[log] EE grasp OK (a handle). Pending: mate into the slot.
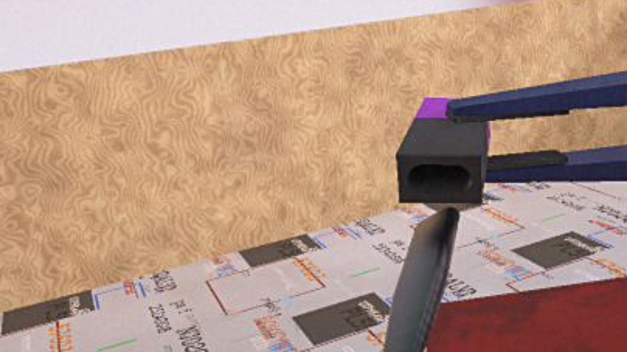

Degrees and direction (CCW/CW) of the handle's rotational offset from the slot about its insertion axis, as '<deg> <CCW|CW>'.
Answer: 28 CCW
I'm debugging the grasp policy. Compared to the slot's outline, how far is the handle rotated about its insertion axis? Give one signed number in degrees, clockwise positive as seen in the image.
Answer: -28°
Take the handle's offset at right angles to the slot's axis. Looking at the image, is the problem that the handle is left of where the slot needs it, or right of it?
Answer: It's right of it.
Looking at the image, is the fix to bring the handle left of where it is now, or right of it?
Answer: The fix is to bring it left.
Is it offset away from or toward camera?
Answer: Away
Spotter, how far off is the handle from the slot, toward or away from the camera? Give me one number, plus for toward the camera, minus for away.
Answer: -7.8 mm
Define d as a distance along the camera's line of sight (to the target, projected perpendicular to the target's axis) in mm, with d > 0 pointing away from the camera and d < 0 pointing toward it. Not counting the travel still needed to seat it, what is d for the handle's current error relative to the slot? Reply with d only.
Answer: 7.8
